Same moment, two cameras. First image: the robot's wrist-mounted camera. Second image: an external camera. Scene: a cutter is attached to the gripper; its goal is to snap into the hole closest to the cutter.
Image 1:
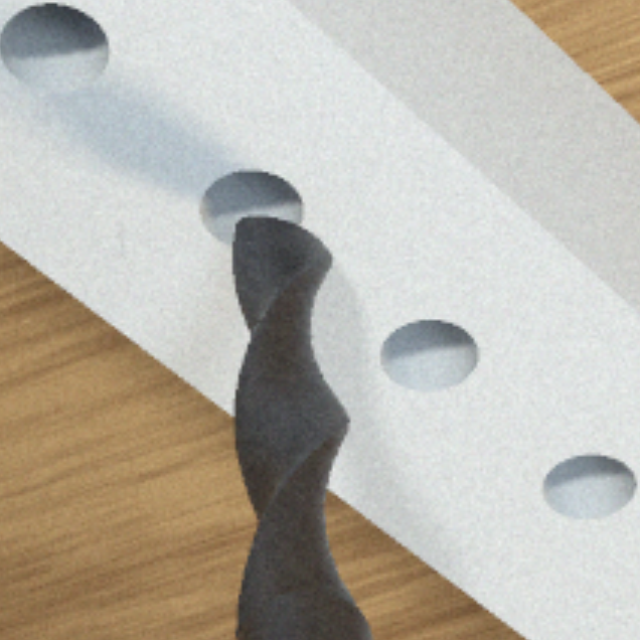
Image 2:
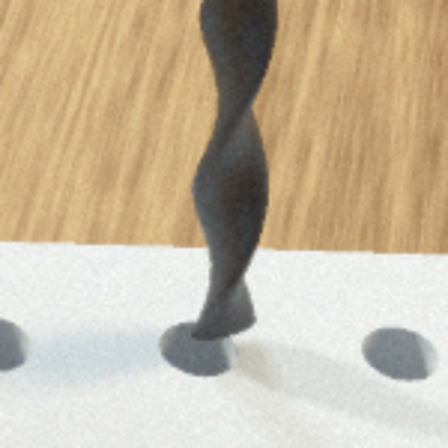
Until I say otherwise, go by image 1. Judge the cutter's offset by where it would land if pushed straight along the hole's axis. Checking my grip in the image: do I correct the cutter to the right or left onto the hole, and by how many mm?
Left, 3 mm
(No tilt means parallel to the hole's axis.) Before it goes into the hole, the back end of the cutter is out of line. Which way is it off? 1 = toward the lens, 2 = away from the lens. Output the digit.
1
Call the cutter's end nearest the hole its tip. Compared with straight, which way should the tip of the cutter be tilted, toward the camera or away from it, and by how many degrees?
Toward the camera, 10°
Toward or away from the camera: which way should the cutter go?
Toward the camera
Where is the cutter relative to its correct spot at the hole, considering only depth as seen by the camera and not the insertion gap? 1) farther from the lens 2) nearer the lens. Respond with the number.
1
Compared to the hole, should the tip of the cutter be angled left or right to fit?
Right.
